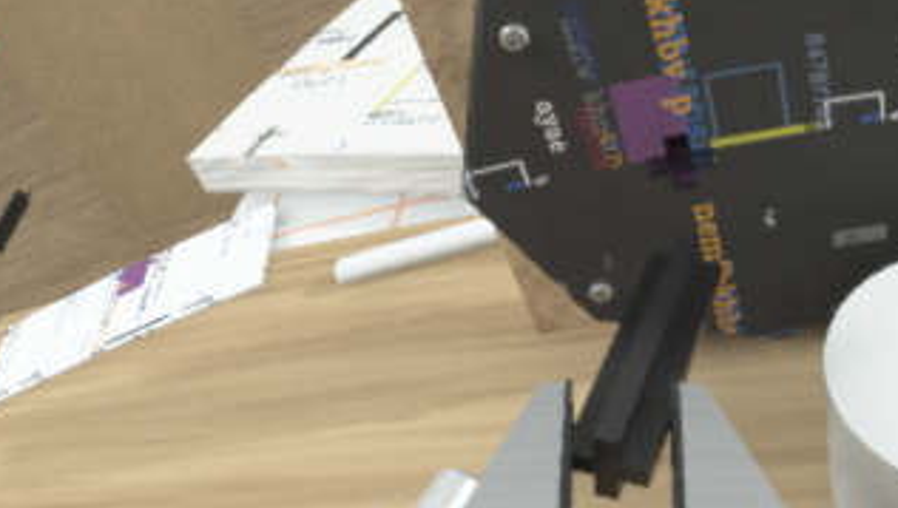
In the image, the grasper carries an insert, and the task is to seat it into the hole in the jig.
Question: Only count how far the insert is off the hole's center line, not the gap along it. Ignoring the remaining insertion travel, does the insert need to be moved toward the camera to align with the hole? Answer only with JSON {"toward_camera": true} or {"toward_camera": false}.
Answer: {"toward_camera": false}
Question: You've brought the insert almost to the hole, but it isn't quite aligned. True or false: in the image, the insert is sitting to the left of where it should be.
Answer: True
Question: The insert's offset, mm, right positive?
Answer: -1.5 mm
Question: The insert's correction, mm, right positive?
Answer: 1.5 mm
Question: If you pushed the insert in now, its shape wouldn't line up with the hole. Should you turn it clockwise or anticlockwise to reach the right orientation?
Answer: Turn it anticlockwise.
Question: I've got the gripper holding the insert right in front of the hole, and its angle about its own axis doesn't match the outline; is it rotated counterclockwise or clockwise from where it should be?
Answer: It's rotated 13° clockwise from where it should be.
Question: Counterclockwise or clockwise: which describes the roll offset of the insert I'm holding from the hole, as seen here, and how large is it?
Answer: Clockwise, 13°.
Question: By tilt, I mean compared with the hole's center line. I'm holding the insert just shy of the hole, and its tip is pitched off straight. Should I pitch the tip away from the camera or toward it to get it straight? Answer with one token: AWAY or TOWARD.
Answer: TOWARD
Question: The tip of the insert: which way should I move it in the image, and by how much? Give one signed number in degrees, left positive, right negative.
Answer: 18°
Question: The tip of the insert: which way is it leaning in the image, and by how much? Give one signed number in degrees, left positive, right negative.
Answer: -18°
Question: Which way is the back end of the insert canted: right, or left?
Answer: It's canted left.
